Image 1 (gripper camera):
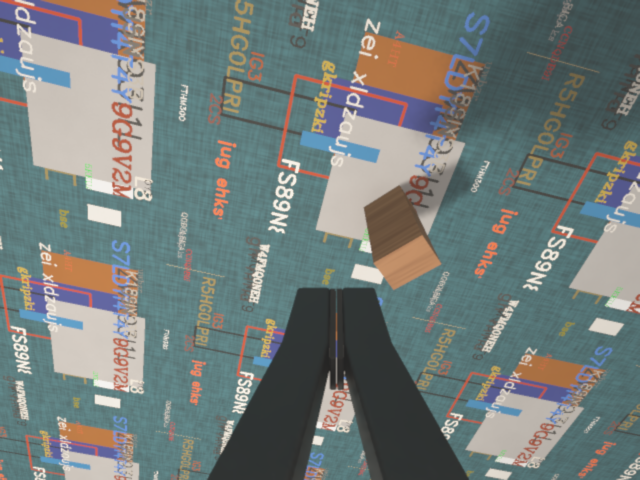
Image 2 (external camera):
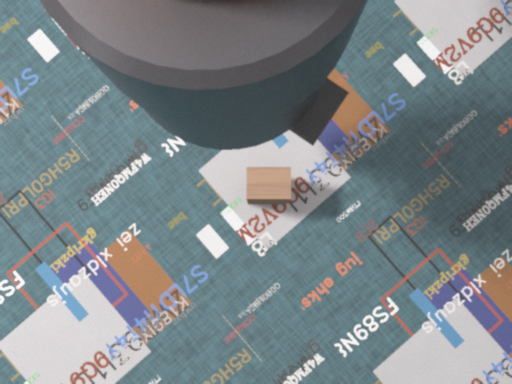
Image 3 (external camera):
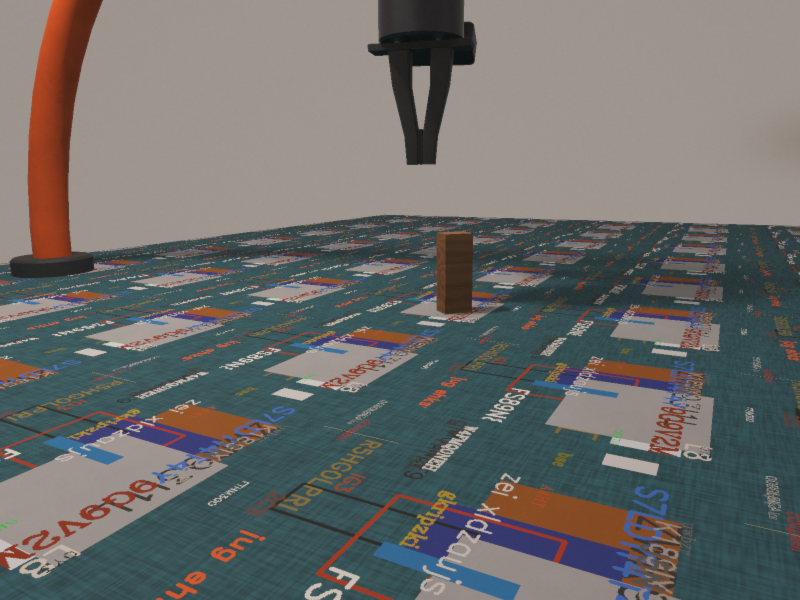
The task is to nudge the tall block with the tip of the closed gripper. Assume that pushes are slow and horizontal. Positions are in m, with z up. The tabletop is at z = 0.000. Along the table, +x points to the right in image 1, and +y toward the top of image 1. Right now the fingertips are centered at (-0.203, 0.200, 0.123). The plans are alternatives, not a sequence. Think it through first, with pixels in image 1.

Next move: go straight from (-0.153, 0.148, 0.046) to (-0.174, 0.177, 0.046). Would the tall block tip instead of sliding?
Center of mass: (396, 231)
Path: (426, 298) to (392, 250)
The push is 0.046 m up, and the edge of the base is 0.010 m past the center of mass.
Tipping takes table friction over about 0.2, and most tables have more.
Answer: Yes.

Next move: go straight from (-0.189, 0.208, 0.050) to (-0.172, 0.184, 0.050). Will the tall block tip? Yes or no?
Center of mass: (396, 231)
Path: (365, 195) to (397, 242)
The push is 0.050 m up, and the edge of the base is 0.009 m past the center of mass.
Tipping takes table friction over about 0.2, and most tables have more.
Answer: Yes
